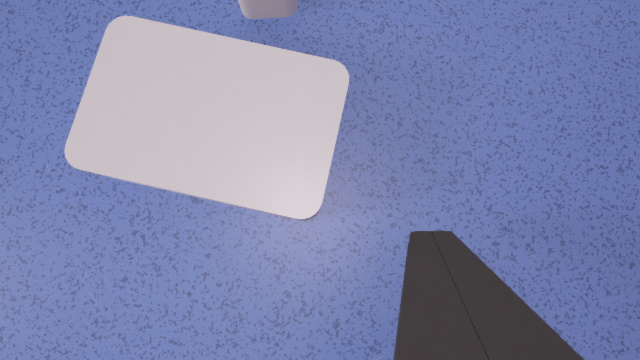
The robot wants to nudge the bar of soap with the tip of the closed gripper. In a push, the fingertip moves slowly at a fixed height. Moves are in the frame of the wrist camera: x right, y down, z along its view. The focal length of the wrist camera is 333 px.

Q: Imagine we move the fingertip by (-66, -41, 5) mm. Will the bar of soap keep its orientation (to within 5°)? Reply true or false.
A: true

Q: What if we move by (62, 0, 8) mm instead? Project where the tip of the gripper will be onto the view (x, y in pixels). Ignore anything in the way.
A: (593, 234)

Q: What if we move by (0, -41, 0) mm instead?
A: (427, 114)

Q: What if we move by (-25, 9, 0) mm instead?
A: (354, 264)

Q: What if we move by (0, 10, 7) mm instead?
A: (421, 261)

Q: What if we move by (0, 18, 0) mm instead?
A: (427, 290)
